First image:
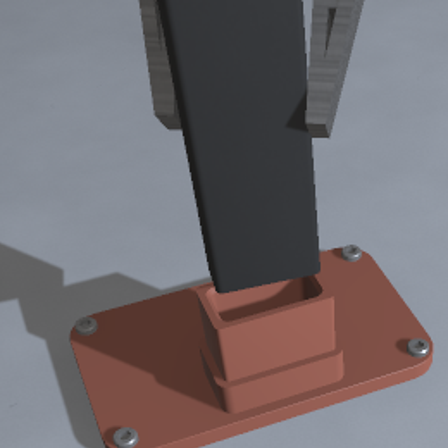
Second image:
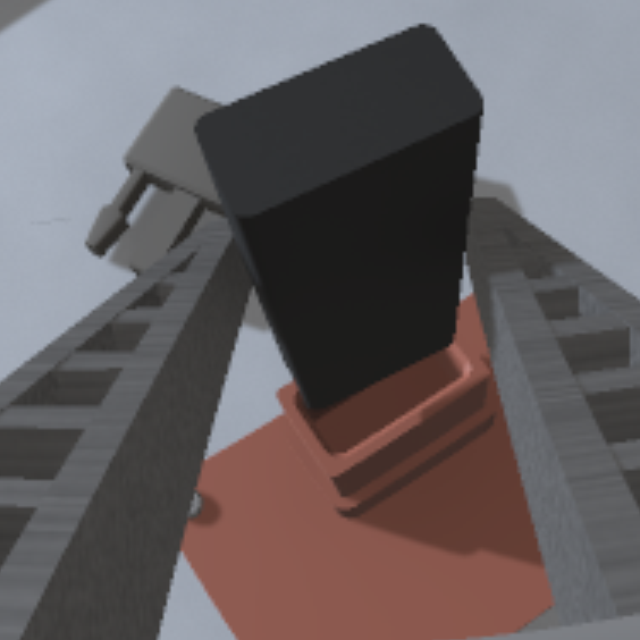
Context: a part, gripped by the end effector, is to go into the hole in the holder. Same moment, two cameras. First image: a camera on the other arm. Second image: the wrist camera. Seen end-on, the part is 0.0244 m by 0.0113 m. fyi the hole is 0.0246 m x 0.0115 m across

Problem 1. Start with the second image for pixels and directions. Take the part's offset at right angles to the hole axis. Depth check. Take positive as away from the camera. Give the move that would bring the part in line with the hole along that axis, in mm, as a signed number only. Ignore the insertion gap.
-3.4
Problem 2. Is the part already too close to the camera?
No
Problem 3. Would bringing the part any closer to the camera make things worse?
No
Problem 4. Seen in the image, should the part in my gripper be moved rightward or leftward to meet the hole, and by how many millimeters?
Rightward, 1.0 mm
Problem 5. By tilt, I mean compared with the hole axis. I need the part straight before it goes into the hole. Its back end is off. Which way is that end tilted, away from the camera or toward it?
Toward the camera.
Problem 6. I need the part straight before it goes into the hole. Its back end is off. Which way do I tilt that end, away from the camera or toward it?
Away from the camera.
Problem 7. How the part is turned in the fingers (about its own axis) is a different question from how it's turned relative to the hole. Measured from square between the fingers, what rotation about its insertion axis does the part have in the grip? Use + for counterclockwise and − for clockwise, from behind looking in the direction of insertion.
23°
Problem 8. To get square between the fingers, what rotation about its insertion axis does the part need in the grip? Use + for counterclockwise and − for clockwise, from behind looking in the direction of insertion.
-23°
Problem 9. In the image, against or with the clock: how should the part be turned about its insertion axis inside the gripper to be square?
with the clock
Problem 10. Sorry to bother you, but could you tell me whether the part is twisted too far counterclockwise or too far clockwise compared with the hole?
Clockwise
